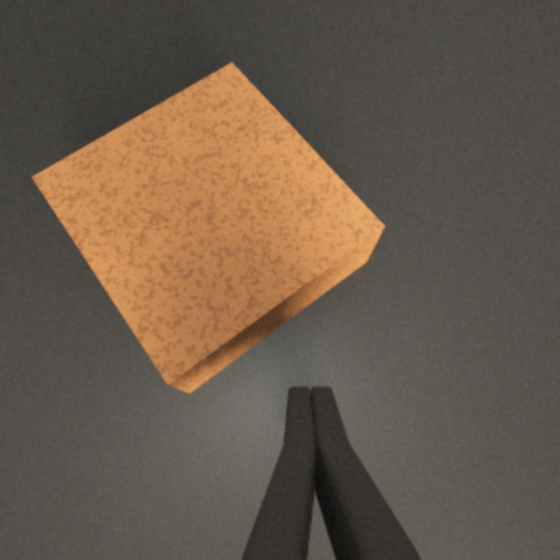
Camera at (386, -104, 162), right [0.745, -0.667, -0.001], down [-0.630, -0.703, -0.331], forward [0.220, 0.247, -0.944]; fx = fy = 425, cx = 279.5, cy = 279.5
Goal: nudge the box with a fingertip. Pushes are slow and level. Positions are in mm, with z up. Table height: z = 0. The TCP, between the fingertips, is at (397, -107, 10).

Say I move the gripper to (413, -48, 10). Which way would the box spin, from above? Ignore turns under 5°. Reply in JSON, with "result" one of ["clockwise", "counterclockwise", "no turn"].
{"result": "no turn"}

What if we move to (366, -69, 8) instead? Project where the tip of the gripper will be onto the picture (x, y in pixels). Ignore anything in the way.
(170, 388)
